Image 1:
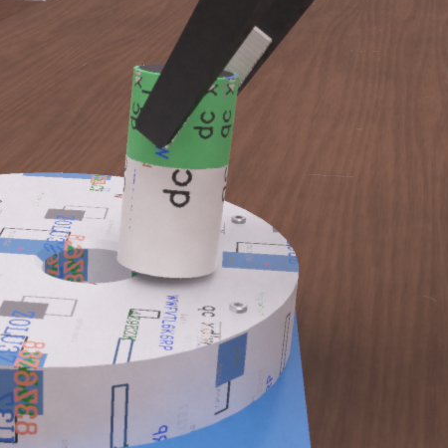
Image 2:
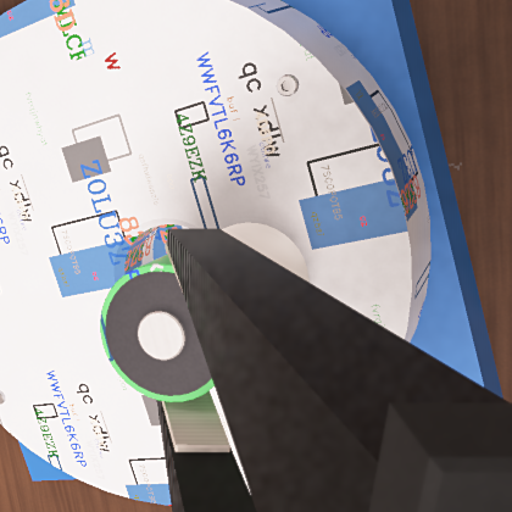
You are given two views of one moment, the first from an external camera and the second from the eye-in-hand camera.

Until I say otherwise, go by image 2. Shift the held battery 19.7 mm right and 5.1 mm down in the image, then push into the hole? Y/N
No. That move goes the wrong way. Tilt the held battery's back end 7° down in the image, pivoting on its tip. Shift the held battery 19.7 mm left and 5.1 mm down in the image. Then guide it straight in.
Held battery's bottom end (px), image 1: (166, 263)
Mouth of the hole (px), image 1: (91, 260)
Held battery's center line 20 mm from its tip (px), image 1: (173, 189)
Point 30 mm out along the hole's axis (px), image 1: (93, 152)
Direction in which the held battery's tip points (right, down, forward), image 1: [-0.06, 0.94, 0.33]
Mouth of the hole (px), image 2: (171, 280)
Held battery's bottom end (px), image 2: (250, 279)
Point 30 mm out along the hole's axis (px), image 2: (115, 324)
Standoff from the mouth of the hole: 1.6 mm
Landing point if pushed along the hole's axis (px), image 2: (253, 277)
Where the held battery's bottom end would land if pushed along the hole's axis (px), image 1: (165, 269)
